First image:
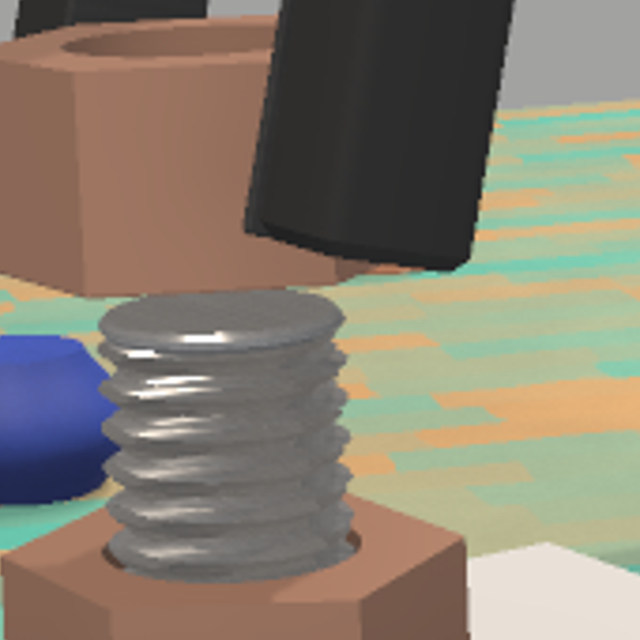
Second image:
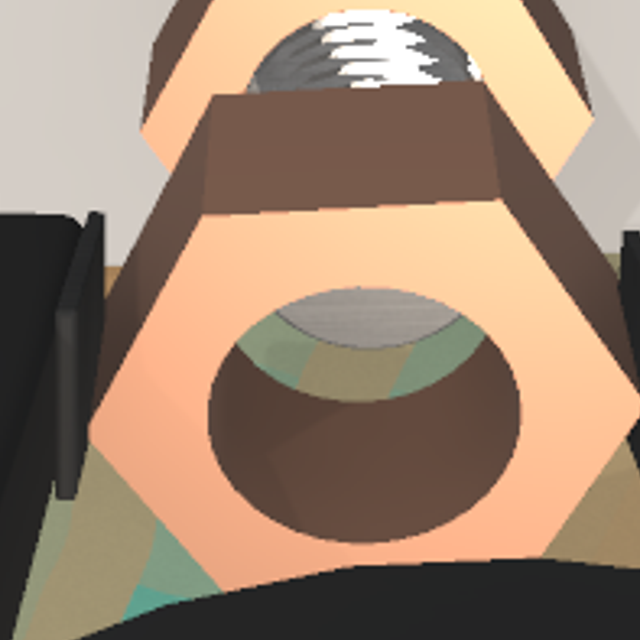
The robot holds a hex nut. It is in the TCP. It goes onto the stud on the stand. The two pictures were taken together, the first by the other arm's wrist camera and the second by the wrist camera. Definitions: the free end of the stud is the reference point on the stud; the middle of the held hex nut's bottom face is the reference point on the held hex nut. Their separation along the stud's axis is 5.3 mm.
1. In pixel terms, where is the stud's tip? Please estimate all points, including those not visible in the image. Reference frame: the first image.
(219, 310)

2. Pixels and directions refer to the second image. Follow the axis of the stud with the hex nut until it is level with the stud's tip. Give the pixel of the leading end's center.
(358, 253)

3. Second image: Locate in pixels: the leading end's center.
(359, 284)

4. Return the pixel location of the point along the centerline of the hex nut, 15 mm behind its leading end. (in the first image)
(195, 97)

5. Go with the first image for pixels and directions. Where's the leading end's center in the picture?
(203, 254)

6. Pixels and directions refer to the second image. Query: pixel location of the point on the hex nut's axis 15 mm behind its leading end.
(362, 381)

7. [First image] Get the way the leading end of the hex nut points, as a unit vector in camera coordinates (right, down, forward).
[0.06, 0.99, 0.11]

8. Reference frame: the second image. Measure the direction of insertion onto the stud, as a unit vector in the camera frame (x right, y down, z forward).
[0.01, -0.53, 0.85]

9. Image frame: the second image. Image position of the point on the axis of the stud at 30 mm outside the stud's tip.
(380, 444)

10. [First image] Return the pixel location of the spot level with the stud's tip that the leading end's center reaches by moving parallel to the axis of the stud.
(206, 309)

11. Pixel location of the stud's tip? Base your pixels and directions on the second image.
(371, 245)

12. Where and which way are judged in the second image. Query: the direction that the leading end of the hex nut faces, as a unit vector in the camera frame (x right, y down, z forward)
[0.01, -0.53, 0.85]

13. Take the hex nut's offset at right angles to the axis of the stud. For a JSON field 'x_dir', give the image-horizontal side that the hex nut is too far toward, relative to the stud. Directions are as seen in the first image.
left

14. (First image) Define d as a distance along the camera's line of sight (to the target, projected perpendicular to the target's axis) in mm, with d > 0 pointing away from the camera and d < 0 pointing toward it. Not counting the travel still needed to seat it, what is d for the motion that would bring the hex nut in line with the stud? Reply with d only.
-0.7

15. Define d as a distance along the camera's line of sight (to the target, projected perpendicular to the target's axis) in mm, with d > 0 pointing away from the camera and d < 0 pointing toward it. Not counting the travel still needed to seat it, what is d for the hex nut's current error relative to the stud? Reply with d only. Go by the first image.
0.7
